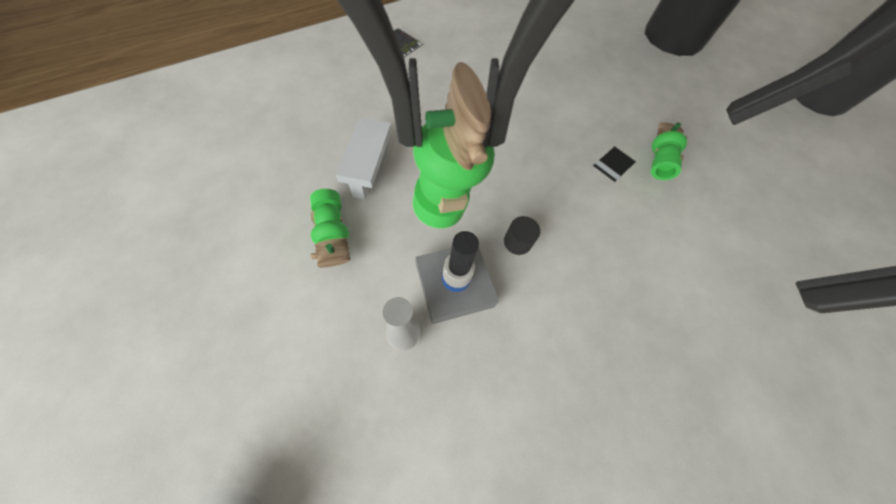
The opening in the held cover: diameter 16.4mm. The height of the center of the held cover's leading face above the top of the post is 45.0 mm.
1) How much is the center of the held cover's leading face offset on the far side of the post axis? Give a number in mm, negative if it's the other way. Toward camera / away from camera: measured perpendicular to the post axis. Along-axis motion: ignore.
-7.1
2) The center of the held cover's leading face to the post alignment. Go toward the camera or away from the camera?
Away
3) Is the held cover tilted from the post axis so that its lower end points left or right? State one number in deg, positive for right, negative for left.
-6
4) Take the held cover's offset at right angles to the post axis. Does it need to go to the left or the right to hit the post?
right
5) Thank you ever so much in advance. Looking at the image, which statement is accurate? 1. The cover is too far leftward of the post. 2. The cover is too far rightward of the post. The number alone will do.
1
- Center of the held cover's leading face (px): [438, 205]
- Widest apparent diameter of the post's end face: 27 px
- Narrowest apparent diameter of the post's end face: 24 px
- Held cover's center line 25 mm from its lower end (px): [448, 171]
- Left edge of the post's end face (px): [452, 240]
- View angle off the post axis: 28 degrees
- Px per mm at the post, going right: 1.7
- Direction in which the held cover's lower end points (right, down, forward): [-0.17, 0.39, 0.91]
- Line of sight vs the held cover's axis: 32 degrees
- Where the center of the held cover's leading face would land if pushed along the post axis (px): [435, 248]
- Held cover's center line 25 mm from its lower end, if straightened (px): [441, 169]
